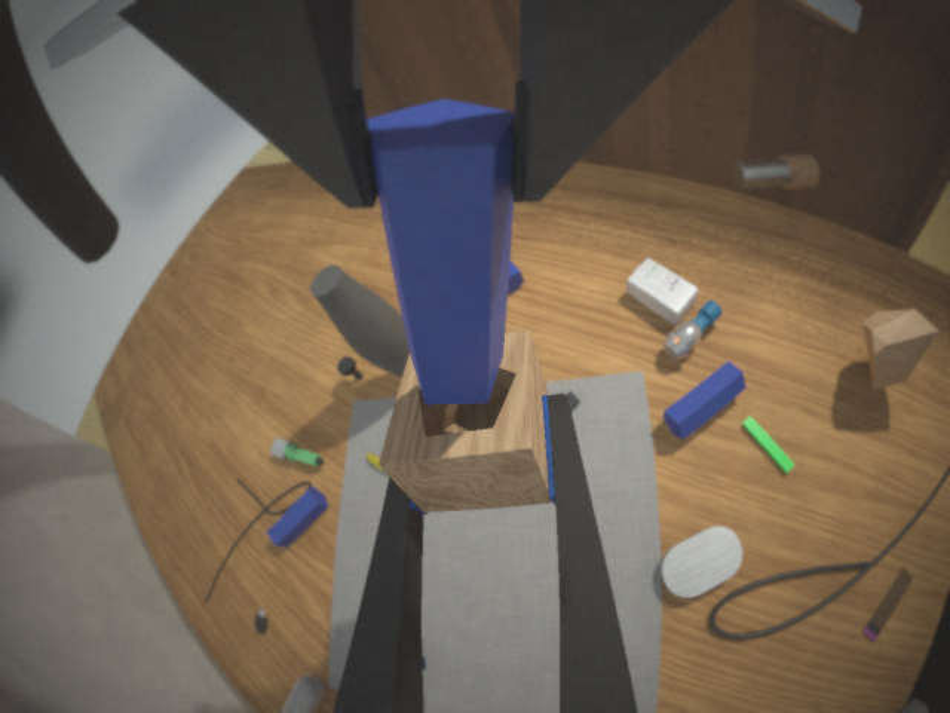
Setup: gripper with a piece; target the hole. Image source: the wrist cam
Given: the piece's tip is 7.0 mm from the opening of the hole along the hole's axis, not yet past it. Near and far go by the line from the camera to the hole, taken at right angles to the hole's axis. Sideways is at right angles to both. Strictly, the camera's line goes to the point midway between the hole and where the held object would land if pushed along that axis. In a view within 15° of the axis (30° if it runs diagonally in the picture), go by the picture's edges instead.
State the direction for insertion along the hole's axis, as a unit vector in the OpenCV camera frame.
[0.32, 0.71, 0.63]
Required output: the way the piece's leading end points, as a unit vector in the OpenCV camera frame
[0.01, 0.61, 0.80]
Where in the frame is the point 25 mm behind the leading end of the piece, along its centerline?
[451, 303]
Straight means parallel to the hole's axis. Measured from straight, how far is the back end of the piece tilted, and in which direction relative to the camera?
17.2°, toward the camera
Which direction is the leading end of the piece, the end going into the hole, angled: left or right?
left
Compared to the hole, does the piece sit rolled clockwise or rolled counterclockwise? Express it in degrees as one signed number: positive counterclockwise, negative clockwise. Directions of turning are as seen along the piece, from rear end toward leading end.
4.2
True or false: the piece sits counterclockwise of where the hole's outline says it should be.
True.
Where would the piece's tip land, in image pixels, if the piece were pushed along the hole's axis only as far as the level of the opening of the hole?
[465, 386]
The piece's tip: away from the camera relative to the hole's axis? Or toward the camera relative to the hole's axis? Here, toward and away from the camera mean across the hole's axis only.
away
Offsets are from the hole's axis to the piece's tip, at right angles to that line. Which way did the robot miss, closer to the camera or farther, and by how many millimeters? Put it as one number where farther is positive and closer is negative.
+3 mm
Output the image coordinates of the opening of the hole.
[463, 395]
